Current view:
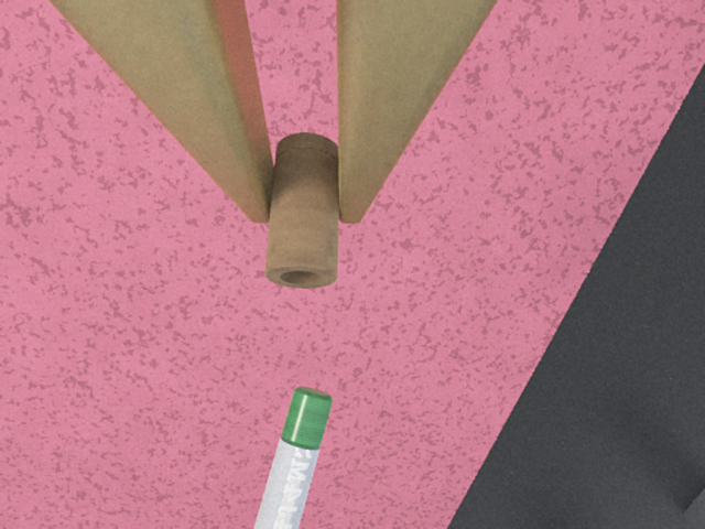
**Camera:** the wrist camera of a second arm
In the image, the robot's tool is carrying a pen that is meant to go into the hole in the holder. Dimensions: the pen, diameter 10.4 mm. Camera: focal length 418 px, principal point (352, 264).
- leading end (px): (314, 390)
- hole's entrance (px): (301, 278)
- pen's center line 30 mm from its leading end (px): (280, 513)
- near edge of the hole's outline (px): (301, 271)
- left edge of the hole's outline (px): (279, 277)
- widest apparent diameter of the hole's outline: 43 px
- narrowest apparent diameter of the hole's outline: 13 px
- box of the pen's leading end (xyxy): [299, 385, 330, 395]
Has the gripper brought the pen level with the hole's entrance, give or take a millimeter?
no
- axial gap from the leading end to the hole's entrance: 27.8 mm
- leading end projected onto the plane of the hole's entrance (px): (319, 287)
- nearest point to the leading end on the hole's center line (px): (294, 388)
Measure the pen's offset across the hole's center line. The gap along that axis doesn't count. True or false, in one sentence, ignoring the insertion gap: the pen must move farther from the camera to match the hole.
False, it must not move farther from the camera.
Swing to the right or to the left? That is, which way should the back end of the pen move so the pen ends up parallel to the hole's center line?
right
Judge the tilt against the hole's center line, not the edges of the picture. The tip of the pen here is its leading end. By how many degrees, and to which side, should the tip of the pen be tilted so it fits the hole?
13.6° to the left
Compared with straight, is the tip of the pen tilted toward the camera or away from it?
The tip is tilted 11.5° toward the camera.
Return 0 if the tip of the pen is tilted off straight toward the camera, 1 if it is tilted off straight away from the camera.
0
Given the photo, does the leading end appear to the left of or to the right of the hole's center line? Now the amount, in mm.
right, 4.9 mm
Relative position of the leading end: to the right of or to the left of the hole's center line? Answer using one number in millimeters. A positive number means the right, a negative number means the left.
4.9
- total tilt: 17.7°
